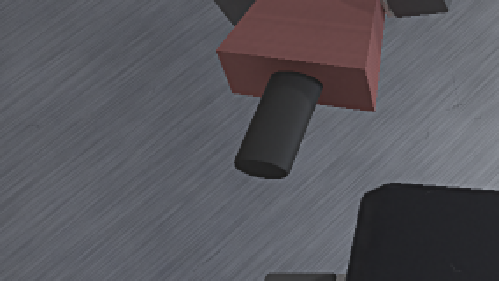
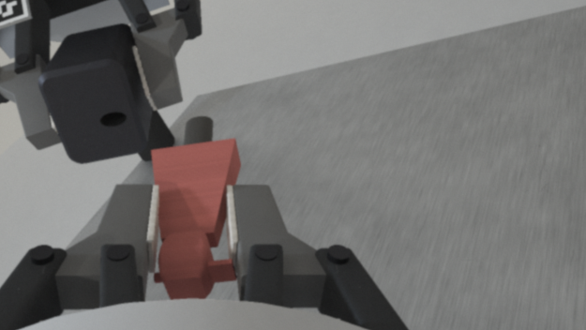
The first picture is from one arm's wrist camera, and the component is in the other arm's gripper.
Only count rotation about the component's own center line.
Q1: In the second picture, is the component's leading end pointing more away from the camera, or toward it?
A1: Away
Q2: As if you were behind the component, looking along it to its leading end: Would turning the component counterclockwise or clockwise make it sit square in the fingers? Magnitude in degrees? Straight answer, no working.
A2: 13° clockwise
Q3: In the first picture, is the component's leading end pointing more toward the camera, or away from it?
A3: Toward
